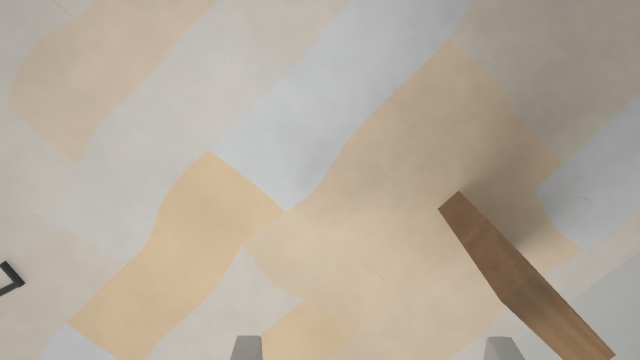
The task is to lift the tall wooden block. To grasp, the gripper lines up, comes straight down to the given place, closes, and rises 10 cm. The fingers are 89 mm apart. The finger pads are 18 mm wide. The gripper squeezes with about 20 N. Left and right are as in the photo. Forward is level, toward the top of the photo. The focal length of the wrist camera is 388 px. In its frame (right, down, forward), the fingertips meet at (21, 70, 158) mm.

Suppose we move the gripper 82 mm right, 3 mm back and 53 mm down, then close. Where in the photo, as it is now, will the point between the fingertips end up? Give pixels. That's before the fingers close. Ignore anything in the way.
(514, 282)

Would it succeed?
Yes
